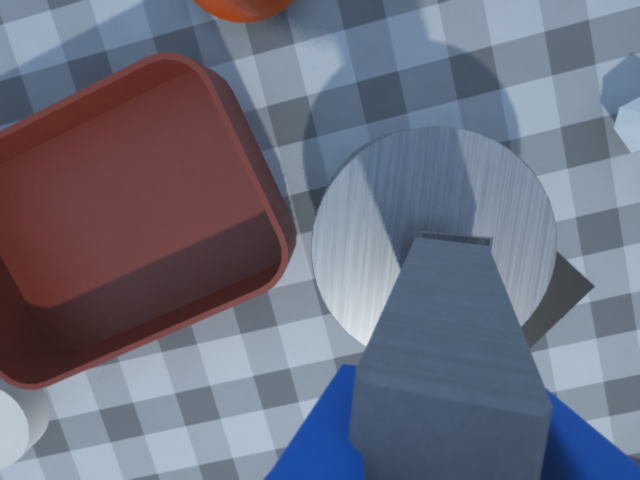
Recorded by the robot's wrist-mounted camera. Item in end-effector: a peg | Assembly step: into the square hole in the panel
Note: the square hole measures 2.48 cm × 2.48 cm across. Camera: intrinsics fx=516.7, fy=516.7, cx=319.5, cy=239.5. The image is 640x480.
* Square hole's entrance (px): [452, 269]
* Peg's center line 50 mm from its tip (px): [445, 319]
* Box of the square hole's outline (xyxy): [414, 233, 491, 304]
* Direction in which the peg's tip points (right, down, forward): [0.25, -0.16, 0.96]
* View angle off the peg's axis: 13°
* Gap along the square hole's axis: 12.4 mm
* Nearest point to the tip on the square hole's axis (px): [459, 278]
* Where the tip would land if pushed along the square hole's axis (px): [440, 266]
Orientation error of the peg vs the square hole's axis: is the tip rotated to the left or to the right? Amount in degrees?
Right, 12°
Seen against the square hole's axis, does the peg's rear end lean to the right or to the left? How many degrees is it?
Left, 12°
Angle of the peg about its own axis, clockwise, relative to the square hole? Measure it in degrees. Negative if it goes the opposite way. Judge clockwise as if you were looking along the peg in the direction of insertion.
0
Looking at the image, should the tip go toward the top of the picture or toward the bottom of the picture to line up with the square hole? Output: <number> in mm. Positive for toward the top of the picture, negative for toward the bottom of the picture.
-0.9
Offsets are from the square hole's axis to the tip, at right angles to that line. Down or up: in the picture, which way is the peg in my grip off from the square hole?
up
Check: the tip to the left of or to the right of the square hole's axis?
Left
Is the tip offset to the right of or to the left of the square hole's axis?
Left
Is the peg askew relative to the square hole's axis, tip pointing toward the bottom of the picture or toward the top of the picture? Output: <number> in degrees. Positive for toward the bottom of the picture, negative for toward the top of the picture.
+1
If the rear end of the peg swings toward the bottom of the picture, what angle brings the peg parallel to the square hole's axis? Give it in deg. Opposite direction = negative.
+1
